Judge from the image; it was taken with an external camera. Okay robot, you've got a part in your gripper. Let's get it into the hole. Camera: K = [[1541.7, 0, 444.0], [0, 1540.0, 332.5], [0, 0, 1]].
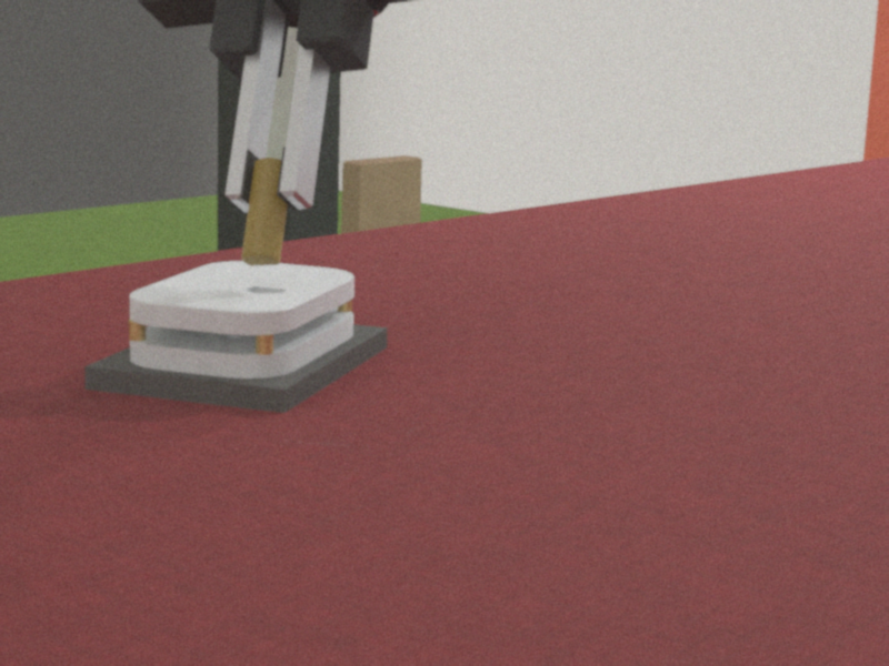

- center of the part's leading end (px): (260, 262)
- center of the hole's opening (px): (265, 289)
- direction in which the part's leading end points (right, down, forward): [-0.09, 0.95, -0.31]
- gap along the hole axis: 9 mm
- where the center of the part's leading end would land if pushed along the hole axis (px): (260, 289)
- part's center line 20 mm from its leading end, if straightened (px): (260, 196)
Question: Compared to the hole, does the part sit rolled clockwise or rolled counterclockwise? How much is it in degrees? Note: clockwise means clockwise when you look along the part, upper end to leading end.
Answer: 5° clockwise
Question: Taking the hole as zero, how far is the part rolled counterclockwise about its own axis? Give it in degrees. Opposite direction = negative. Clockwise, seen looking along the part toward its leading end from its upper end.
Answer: -5
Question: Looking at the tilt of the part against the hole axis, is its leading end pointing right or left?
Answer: left
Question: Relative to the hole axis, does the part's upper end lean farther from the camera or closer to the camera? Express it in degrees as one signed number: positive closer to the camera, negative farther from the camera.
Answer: -30
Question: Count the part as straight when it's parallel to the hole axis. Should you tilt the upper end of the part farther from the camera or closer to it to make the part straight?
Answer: closer
